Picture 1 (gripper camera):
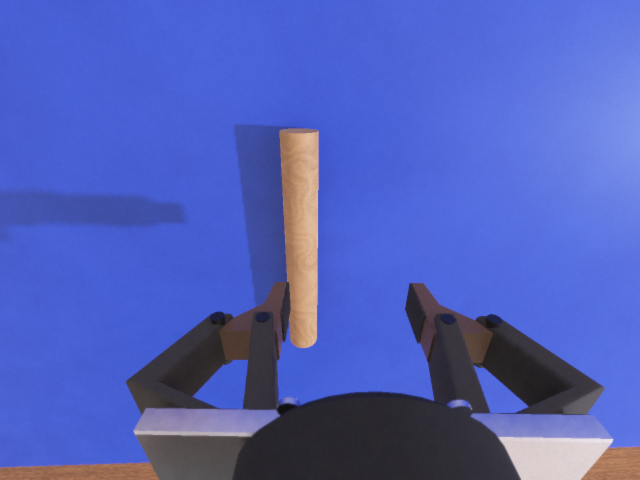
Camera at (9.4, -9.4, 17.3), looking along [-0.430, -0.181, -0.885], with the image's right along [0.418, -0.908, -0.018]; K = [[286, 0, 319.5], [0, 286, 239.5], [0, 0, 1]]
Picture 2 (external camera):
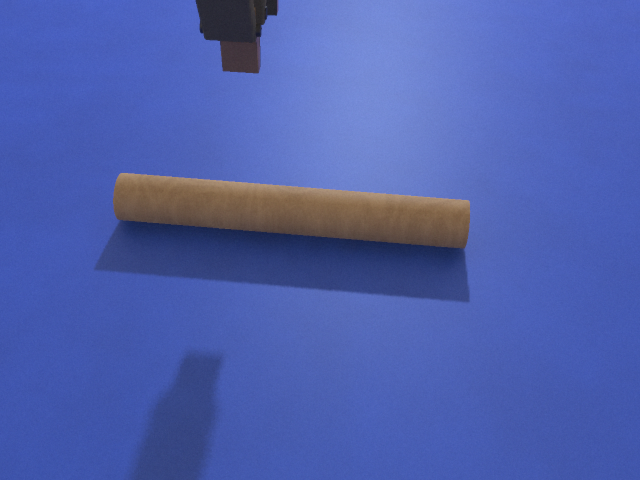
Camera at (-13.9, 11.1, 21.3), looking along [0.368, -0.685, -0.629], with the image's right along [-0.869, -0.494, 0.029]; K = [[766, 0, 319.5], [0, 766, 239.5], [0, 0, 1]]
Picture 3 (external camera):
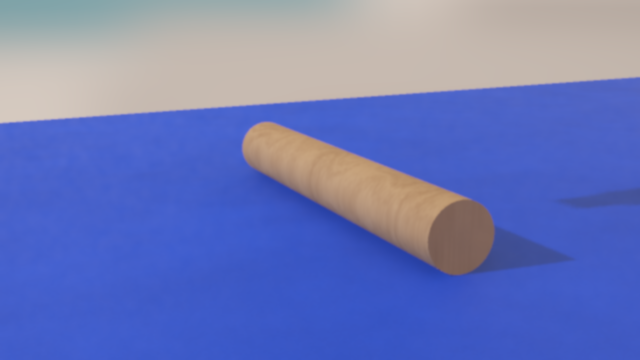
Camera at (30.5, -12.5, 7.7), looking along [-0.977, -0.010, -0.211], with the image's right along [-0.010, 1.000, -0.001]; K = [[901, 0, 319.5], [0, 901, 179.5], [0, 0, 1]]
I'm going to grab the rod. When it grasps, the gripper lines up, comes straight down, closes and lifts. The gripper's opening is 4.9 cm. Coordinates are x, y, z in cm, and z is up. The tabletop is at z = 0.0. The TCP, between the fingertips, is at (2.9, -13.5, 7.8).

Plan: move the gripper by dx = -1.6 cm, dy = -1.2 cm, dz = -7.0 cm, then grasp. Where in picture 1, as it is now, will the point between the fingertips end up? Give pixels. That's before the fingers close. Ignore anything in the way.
(345, 251)

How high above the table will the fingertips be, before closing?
0.8 cm

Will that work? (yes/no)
no
